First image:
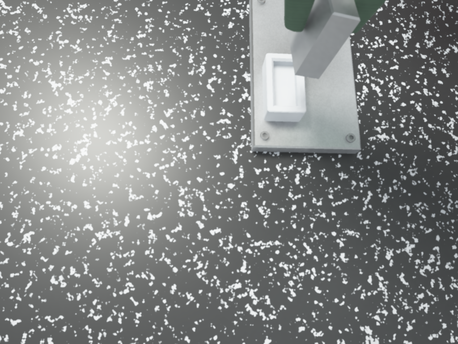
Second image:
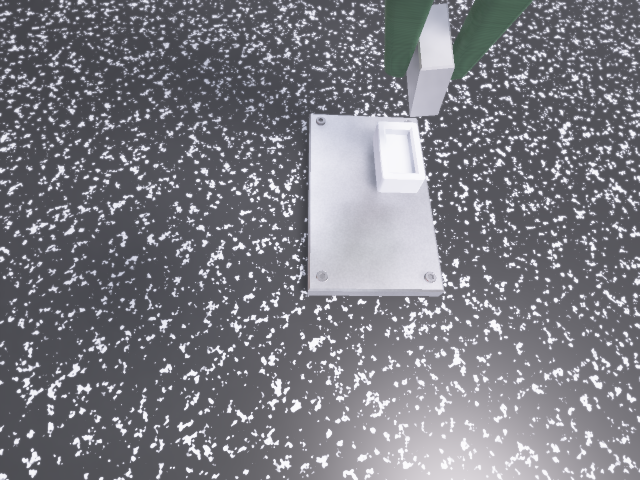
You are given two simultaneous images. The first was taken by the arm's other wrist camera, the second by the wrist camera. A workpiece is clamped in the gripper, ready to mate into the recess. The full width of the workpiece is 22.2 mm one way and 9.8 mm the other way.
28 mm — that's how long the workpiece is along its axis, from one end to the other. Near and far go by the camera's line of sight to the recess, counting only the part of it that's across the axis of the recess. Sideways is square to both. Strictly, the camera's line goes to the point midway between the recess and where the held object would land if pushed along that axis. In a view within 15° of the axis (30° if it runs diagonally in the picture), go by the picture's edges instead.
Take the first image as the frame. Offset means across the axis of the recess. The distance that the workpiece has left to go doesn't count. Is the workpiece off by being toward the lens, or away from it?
Toward the lens, 5 mm.
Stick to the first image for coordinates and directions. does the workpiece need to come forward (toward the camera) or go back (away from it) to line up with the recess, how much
back, 5 mm
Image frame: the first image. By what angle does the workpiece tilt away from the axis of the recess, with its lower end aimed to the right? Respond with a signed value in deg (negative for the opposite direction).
-4
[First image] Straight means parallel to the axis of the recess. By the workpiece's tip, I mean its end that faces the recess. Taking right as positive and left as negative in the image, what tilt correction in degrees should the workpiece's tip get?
4°
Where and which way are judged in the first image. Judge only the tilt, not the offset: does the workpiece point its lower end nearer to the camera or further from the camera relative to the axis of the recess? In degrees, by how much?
16° nearer
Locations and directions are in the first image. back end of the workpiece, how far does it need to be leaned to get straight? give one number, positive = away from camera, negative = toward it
-16°
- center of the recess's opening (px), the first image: (286, 82)
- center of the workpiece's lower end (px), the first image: (302, 56)
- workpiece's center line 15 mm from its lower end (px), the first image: (321, 24)
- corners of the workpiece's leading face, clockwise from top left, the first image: (288, 35), (308, 38), (316, 78), (295, 75)
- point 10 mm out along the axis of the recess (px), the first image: (291, 70)
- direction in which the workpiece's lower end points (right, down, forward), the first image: [-0.25, 0.44, 0.86]
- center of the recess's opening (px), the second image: (400, 148)
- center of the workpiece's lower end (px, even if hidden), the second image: (421, 89)
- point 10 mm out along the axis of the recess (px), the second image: (406, 133)
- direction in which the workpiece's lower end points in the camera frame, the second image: [0.12, 0.22, 0.97]
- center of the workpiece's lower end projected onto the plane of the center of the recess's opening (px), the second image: (400, 140)
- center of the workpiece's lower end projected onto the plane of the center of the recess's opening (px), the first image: (285, 91)
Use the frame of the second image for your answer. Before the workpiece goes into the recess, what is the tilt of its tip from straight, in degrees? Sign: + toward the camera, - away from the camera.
-16°
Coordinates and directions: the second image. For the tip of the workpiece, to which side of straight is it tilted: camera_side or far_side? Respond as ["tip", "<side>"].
["tip", "far_side"]
